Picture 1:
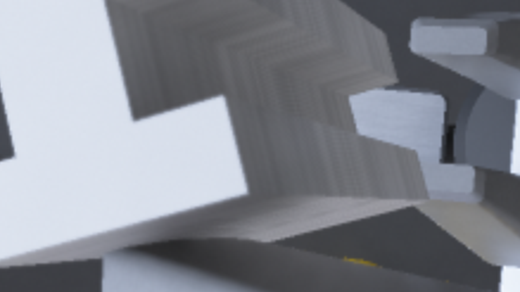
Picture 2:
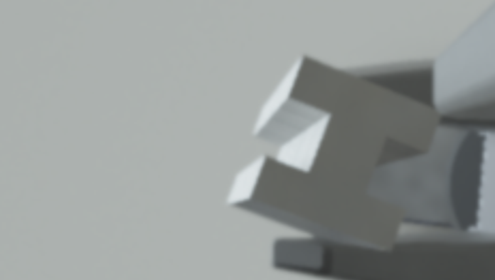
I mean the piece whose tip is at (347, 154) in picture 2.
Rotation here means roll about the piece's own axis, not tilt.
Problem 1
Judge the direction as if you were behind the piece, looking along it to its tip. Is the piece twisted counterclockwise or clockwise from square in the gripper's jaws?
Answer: counterclockwise

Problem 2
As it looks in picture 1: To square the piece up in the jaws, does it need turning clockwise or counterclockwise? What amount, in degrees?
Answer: 16 degrees clockwise
